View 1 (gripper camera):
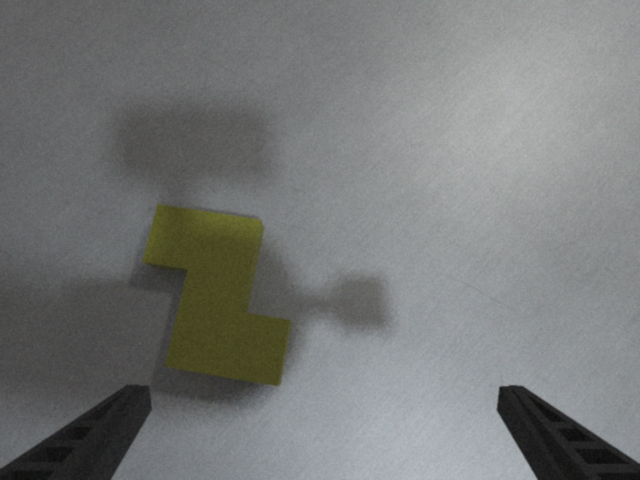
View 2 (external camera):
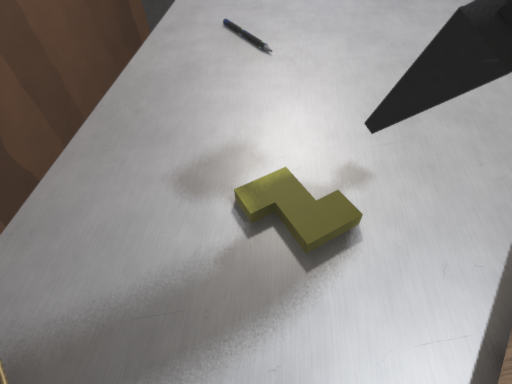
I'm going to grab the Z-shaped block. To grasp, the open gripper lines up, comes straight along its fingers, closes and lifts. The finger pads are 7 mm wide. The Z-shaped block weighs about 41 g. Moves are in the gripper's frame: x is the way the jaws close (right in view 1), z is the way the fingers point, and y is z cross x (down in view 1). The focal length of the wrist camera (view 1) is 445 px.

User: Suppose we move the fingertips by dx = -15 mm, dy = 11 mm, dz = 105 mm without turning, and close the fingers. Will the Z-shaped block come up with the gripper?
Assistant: No

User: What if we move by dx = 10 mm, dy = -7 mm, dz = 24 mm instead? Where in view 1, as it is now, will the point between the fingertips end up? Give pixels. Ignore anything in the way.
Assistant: (358, 326)

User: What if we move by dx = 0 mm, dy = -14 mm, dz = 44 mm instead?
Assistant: (323, 278)

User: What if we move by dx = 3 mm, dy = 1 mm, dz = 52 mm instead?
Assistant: (331, 309)
